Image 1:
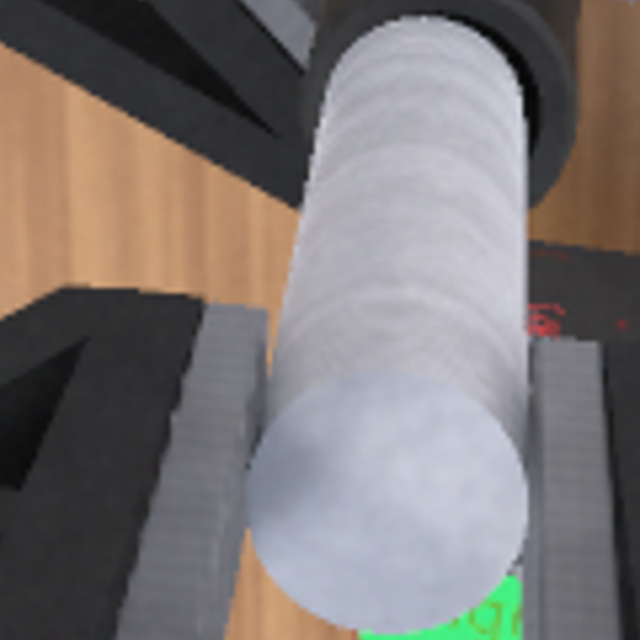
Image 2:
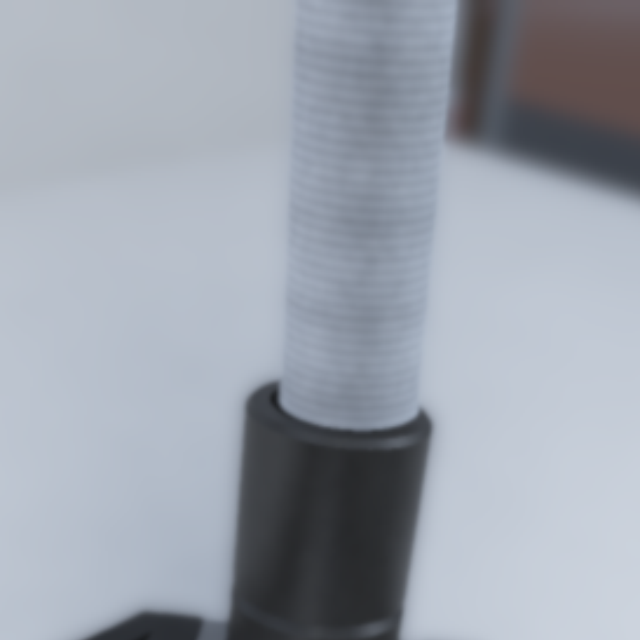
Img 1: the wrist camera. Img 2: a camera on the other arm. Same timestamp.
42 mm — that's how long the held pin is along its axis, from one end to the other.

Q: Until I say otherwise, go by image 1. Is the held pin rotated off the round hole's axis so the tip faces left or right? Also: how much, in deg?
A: left, 1°
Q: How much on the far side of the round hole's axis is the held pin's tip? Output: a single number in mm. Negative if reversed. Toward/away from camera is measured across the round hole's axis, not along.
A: 0.2
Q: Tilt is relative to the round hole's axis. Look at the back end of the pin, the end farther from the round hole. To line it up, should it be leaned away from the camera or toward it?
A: Away
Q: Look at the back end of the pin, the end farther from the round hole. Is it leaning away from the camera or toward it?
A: Toward it
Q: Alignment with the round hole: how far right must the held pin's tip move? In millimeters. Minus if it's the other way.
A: 0.6
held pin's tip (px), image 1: (424,116)
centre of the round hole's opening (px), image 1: (439,112)
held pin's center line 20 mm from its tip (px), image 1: (409,268)
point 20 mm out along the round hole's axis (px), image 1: (414,294)
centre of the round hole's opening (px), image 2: (340,406)
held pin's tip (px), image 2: (349,403)
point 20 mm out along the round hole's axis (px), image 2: (386,11)
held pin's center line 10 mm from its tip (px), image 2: (361,220)
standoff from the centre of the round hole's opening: 0.3 mm
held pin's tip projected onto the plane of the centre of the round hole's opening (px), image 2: (348,408)
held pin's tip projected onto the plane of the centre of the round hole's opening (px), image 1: (424,114)
